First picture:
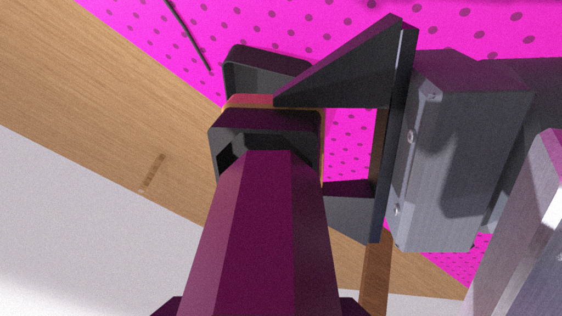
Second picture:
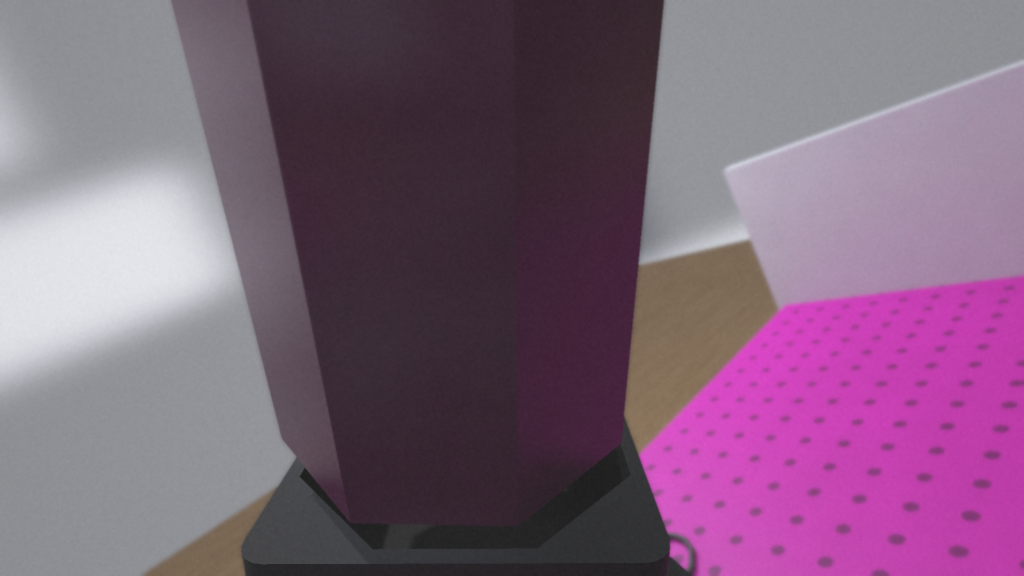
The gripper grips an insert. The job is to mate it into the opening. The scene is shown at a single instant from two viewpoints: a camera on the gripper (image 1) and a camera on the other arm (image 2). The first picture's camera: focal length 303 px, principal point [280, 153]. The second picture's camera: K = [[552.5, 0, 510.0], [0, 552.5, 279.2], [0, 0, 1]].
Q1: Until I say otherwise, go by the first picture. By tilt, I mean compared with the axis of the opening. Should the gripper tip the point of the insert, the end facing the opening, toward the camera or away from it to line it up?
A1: Toward the camera
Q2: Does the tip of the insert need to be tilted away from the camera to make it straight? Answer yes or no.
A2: no
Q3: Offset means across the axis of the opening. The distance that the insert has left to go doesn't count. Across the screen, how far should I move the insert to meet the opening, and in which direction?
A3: 4 mm to the left
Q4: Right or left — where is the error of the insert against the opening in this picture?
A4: Right
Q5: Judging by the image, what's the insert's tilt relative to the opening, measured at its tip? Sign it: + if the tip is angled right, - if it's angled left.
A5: -9°
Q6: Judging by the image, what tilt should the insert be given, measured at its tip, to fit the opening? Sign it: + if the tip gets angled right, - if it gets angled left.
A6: 9°
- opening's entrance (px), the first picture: [264, 176]
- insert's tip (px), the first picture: [270, 191]
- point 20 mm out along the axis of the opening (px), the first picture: [250, 210]
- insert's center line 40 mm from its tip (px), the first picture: [263, 289]
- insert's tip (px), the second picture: [458, 396]
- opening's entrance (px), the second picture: [469, 437]
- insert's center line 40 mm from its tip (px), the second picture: [431, 11]
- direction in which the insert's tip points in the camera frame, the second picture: [0.01, 0.90, 0.44]
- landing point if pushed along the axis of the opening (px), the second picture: [460, 456]
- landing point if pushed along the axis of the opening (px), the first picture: [274, 178]
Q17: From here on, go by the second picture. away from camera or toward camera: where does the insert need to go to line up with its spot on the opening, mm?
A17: away from camera, 4 mm
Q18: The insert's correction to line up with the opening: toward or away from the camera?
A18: Away
